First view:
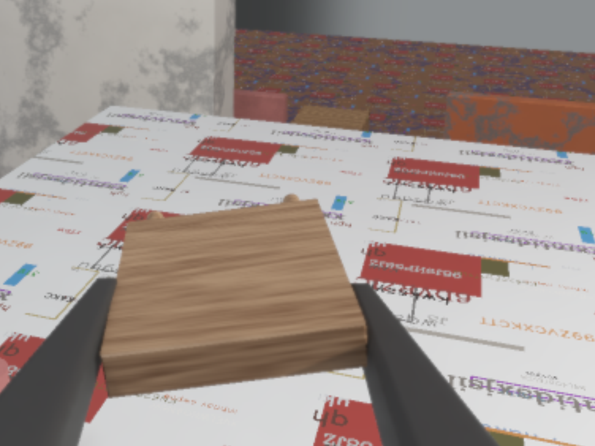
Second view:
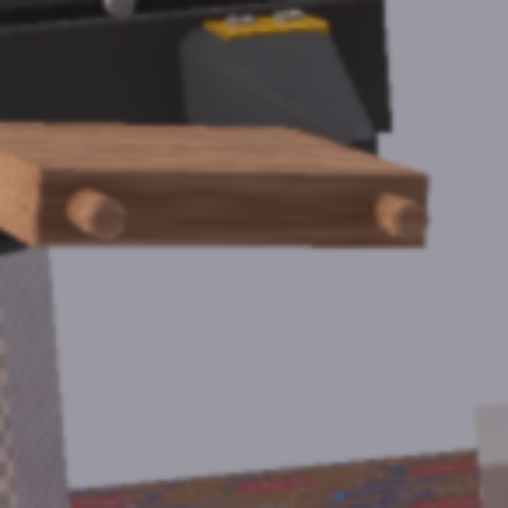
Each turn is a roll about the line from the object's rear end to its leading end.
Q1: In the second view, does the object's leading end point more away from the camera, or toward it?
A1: Toward

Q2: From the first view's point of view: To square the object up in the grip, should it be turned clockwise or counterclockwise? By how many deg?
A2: 8 degrees clockwise

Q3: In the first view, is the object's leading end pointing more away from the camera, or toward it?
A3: Away

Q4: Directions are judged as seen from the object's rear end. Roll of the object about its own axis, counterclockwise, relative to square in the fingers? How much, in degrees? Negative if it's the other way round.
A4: 8
